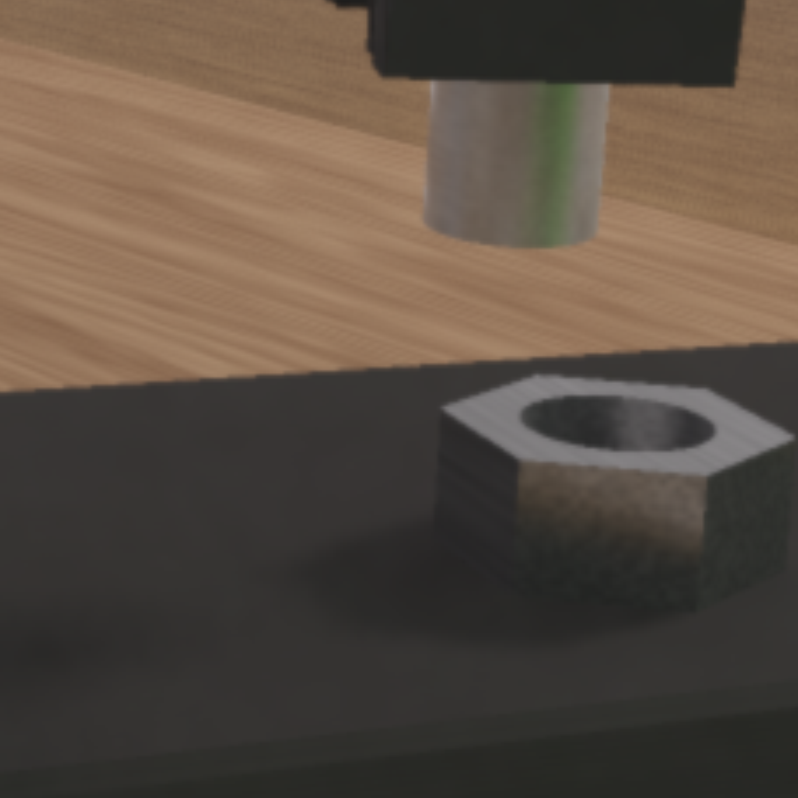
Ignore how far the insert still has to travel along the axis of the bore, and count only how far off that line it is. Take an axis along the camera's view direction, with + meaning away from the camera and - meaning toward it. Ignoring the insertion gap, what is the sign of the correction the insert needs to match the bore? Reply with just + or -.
+
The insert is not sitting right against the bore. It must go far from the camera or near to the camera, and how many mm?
Far from the camera, by 2.1 mm.
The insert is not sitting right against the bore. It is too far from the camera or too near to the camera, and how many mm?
Too near to the camera, by 2.1 mm.
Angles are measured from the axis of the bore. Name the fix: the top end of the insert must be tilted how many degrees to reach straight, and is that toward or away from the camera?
2.4 degrees away from the camera
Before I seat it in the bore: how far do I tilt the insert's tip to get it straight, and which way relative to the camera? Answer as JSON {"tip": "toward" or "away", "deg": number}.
{"tip": "toward", "deg": 2.4}
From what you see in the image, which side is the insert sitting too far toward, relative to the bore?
The left
